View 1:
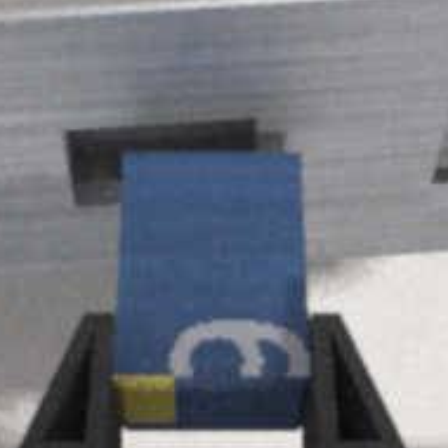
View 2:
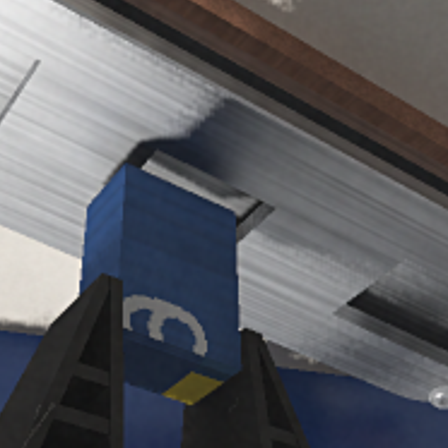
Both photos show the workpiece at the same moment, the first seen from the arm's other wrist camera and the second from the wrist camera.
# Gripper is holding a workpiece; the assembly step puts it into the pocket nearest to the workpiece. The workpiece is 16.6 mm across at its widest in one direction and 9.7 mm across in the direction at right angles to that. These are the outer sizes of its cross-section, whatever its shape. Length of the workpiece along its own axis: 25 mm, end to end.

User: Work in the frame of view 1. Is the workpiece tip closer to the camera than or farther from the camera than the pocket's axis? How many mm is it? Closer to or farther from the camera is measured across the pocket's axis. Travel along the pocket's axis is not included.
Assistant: 0 mm
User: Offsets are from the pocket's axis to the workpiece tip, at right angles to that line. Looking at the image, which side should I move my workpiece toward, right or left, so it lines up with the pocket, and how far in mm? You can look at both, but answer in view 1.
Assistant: Left, 5 mm
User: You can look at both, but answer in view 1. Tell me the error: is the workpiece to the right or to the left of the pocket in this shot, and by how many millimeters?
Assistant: To the right, 5 millimeters
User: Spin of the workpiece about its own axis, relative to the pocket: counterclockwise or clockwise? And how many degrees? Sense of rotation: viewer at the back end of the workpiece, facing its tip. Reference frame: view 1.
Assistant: 1° clockwise
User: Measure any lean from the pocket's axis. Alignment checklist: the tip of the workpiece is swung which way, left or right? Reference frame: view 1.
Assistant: right
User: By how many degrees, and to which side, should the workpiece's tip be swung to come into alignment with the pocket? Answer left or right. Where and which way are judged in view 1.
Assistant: 4 degrees, left
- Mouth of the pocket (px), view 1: (162, 165)
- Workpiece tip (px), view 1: (212, 179)
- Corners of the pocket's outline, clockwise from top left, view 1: (59, 130), (257, 117), (255, 196), (76, 208)
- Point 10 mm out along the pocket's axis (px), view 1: (167, 248)
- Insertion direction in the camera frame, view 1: [-0.06, -0.88, 0.46]
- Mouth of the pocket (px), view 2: (194, 204)
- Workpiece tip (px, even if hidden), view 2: (161, 204)
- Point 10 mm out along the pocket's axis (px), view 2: (190, 262)
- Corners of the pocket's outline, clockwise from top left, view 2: (157, 149), (276, 208), (226, 253), (112, 201)
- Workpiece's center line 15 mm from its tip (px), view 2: (159, 298)
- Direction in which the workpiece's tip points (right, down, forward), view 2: [0.00, -0.77, 0.63]
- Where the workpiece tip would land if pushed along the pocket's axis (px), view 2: (163, 191)
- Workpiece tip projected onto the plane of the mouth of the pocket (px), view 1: (210, 160)
